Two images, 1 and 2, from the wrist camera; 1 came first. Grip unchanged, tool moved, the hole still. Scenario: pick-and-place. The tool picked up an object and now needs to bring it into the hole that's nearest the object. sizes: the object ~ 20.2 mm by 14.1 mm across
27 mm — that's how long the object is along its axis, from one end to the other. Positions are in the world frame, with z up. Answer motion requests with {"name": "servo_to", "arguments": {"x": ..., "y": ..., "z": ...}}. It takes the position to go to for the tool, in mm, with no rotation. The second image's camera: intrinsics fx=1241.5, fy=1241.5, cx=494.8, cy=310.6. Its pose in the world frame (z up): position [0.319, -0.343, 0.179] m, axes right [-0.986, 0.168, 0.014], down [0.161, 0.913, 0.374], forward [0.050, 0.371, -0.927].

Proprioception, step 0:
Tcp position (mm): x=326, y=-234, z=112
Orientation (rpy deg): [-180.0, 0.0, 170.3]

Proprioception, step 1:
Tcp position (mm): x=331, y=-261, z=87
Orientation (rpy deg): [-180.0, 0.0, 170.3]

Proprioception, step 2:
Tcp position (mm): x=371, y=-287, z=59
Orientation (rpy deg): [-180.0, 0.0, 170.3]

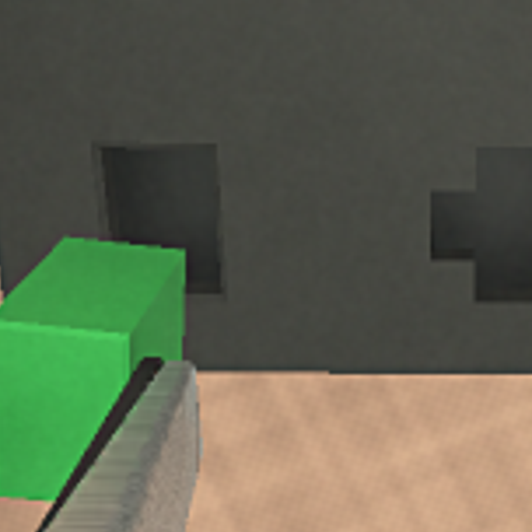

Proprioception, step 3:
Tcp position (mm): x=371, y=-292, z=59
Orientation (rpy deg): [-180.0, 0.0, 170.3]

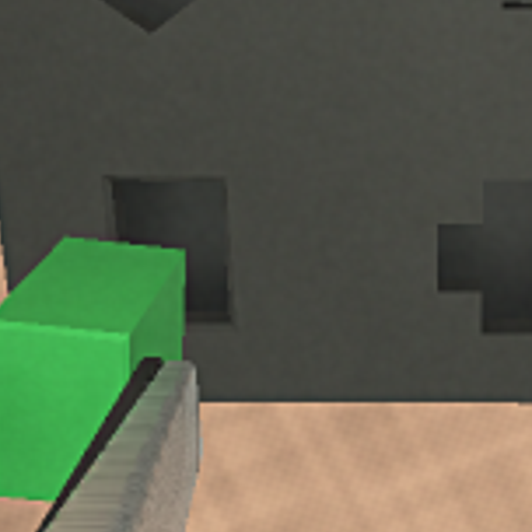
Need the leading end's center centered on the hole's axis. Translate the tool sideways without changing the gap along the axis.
{"name": "servo_to", "arguments": {"x": 371, "y": -292, "z": 59}}

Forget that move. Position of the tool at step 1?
x=331, y=-261, z=87

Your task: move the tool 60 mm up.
{"name": "servo_to", "arguments": {"x": 371, "y": -292, "z": 119}}
